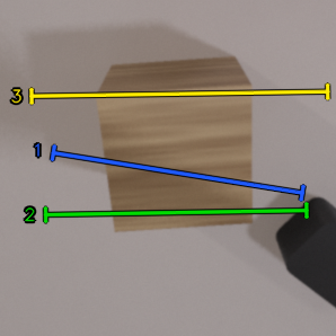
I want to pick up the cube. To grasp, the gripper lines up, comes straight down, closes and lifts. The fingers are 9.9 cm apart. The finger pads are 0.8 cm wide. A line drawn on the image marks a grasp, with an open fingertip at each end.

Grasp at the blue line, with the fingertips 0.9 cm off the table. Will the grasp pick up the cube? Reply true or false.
true
